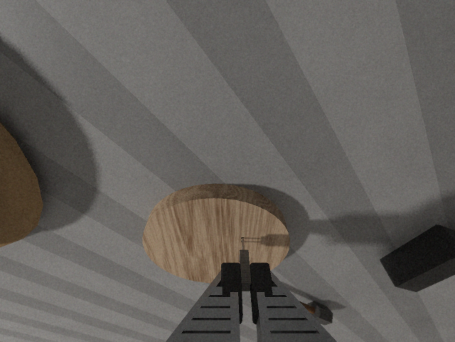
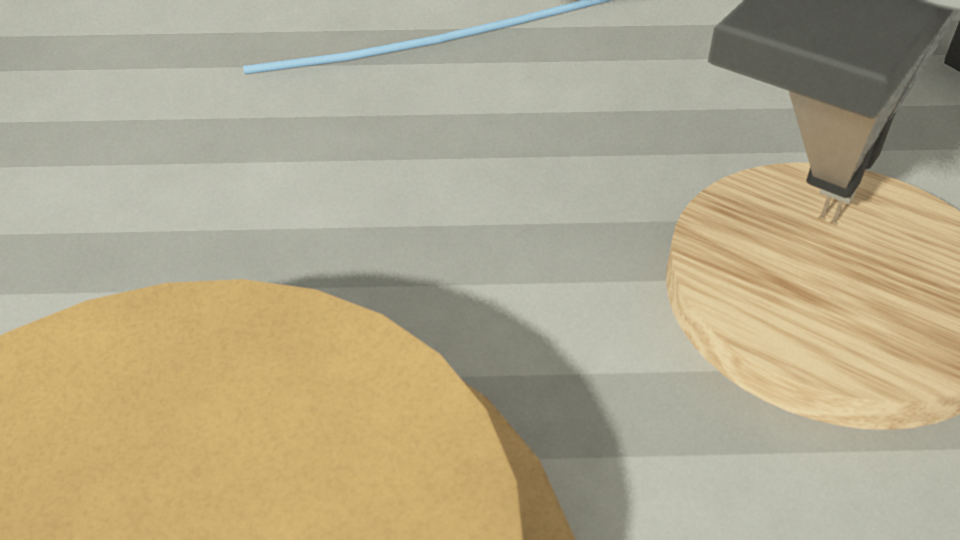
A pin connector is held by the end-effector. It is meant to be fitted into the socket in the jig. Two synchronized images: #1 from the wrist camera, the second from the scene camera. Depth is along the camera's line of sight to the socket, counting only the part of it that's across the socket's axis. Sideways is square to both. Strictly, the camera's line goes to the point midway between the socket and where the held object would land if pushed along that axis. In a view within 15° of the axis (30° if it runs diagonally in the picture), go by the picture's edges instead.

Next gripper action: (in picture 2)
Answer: It's lined up and straight, so guide it straight in.
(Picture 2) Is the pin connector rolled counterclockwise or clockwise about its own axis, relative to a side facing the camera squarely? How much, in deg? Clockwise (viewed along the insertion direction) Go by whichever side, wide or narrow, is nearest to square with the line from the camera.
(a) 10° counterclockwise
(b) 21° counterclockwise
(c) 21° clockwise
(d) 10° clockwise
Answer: d
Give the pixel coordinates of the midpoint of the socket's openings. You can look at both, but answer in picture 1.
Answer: (242, 239)
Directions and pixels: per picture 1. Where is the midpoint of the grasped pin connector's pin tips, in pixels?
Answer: (242, 240)
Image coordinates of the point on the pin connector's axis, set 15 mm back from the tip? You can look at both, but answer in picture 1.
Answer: (245, 274)
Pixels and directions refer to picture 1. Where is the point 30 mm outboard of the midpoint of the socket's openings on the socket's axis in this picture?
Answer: (247, 318)
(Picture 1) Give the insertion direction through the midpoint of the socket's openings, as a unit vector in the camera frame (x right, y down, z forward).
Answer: [0.00, -0.62, 0.78]
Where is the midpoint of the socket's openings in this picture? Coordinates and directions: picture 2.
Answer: (828, 219)
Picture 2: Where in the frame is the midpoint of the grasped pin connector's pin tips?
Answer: (828, 219)
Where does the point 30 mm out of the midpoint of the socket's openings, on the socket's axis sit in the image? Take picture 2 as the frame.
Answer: (870, 96)
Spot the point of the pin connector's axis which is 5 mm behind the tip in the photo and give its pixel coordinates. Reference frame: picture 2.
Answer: (834, 200)
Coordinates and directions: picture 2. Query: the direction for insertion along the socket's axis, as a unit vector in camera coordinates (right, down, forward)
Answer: [0.00, 0.72, 0.70]
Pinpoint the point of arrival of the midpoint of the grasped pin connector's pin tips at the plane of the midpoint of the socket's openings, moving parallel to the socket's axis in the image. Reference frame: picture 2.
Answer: (828, 219)
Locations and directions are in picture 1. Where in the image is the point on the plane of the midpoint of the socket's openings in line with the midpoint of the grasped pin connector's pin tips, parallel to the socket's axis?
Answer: (242, 239)
